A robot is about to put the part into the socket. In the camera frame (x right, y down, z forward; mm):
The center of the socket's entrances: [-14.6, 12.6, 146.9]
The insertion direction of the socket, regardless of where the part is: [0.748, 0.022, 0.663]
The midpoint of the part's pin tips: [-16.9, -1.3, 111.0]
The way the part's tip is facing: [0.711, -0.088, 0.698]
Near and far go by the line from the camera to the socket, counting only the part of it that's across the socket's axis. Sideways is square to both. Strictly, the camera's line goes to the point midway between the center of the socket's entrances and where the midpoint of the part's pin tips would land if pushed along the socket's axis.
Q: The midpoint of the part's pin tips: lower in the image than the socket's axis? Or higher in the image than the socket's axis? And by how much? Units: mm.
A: 12.3 mm higher
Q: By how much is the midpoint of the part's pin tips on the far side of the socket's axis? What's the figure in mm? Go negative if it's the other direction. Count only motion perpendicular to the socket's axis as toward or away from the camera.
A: -25.8
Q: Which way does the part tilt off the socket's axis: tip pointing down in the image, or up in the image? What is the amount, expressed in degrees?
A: 6° up
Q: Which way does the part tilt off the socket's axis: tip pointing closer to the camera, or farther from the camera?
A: farther
